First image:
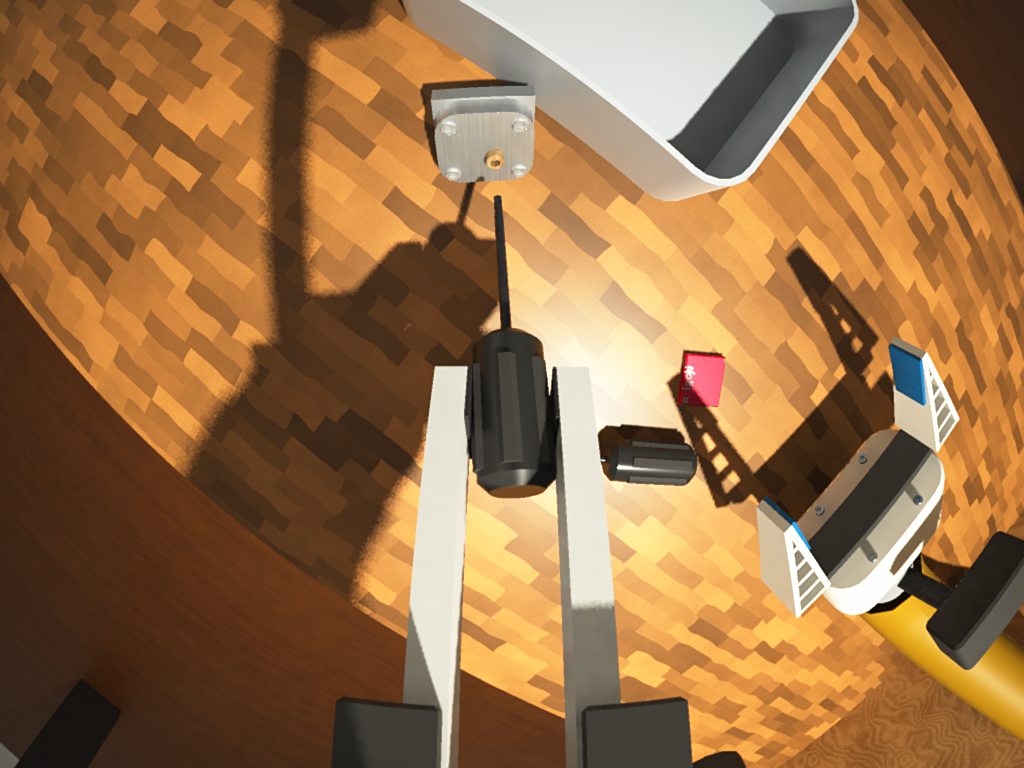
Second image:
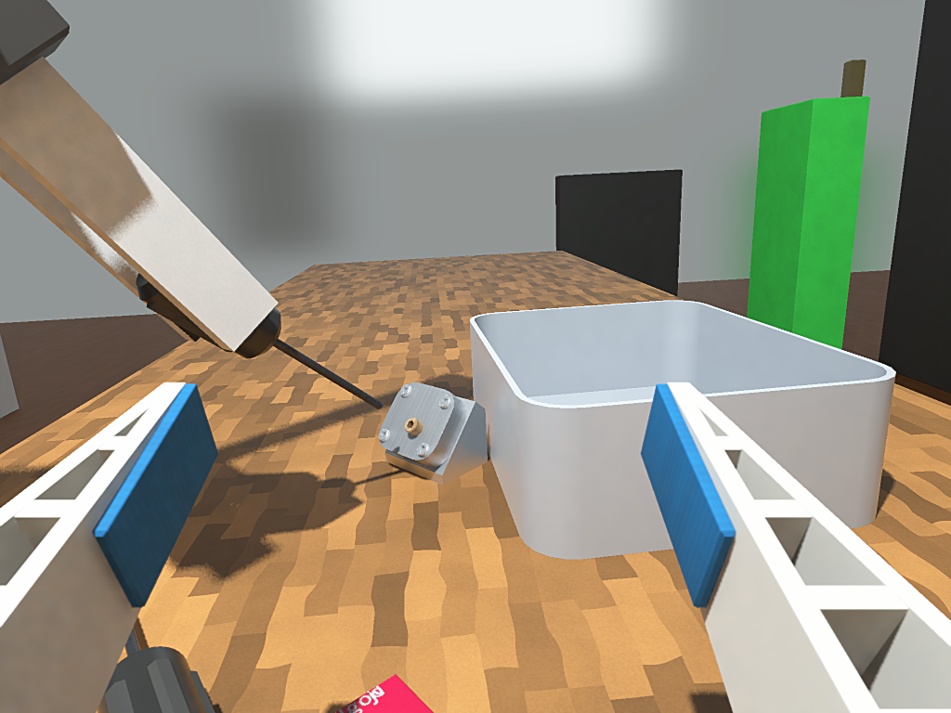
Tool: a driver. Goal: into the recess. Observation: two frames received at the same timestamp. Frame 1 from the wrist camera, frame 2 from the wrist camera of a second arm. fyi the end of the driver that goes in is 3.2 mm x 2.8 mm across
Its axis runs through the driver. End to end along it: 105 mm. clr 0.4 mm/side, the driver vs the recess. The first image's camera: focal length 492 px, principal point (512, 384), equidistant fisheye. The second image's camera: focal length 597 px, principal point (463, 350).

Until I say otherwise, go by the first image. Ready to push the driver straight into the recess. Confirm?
Yes. It's lined up and straight, so guide it straight in.
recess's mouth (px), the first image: (495, 163)
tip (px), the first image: (497, 197)
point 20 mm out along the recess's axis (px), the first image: (497, 196)
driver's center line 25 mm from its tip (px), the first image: (500, 248)
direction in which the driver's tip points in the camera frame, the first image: [-0.06, -0.90, 0.44]
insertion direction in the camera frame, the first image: [-0.06, -0.90, 0.44]
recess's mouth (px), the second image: (410, 424)
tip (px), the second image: (380, 406)
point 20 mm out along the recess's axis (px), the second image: (380, 406)
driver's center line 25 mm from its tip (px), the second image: (338, 380)
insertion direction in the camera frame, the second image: [0.56, 0.46, 0.69]
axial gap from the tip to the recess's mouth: 20.4 mm
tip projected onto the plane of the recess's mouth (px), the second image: (410, 424)
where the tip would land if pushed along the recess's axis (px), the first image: (495, 163)
